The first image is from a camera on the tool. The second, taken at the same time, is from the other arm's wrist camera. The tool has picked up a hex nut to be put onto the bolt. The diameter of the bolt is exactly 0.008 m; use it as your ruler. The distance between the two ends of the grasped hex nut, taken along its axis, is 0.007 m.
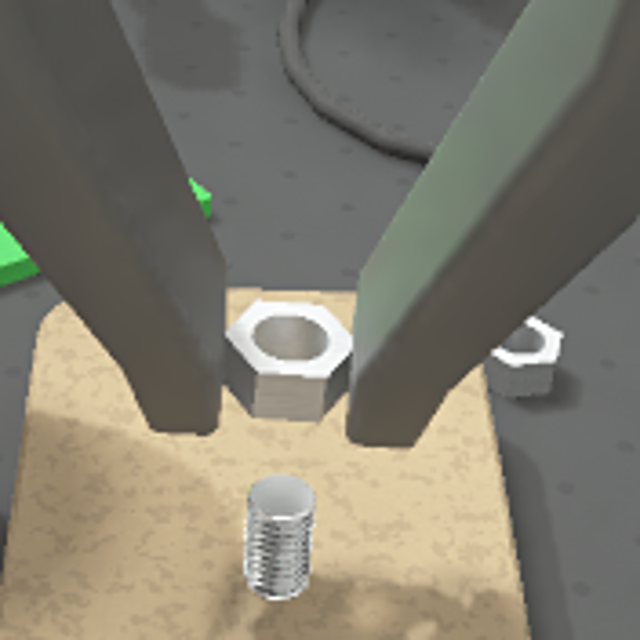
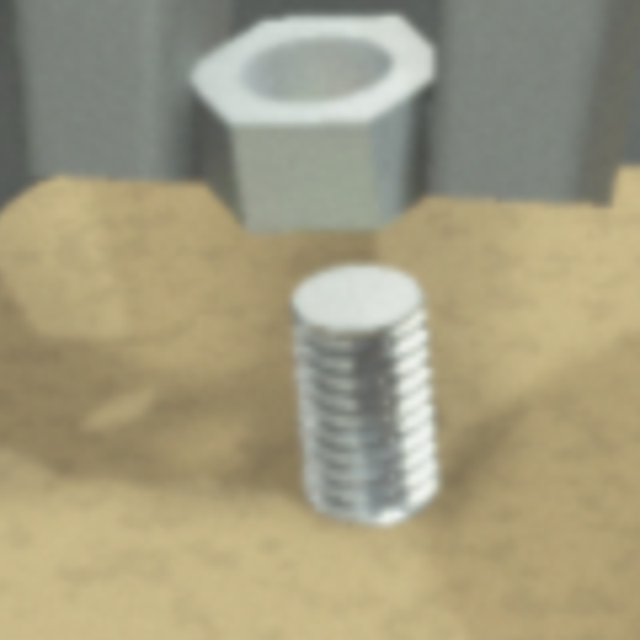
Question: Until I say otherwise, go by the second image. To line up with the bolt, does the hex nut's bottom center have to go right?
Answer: Yes

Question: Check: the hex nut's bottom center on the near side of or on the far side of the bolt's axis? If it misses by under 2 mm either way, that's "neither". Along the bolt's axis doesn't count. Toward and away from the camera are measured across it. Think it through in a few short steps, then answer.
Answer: The second image: bottom at [331, 181], bolt at [356, 297]
The first image: bottom at [284, 385], bolt at [282, 495]
Let g be the gap along the axis, d the offset away from the second image's camera, and s the offset to the right in the second image
s ≈ -0.9 mm
In the second image it looks 6.5 mm out along the axis: 0.87 g + 0.49 d = 6.5
In the first image it looks 12.4 mm out along the axis: 0.74 g - 0.65 d - 0.16 s = 12.4
Solving: g = 11.0 mm, d = -6.3 mm
Answer: Near side

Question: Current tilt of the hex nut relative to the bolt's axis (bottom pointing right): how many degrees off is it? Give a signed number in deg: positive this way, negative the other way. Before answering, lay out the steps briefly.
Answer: Bottom at [331, 181]
10 mm back along its center line: [309, 15]
If it were straight, that would be at [318, 17]
The difference has a component of 9.1 px left
At about 18.48 px/mm, that's 9.1 / 18.48 = 0.5 mm
Its top leans asin(0.5 / 10) = 3° that way, so its bottom points right
Answer: 3
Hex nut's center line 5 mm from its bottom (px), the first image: [289, 350]
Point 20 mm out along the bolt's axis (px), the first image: [291, 355]
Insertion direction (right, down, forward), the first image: [-0.06, 0.65, 0.76]
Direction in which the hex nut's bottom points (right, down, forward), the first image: [-0.11, 0.63, 0.77]
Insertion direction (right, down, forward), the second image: [0.00, 0.80, 0.60]
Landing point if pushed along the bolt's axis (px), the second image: [344, 352]
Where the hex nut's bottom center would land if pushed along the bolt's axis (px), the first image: [279, 459]
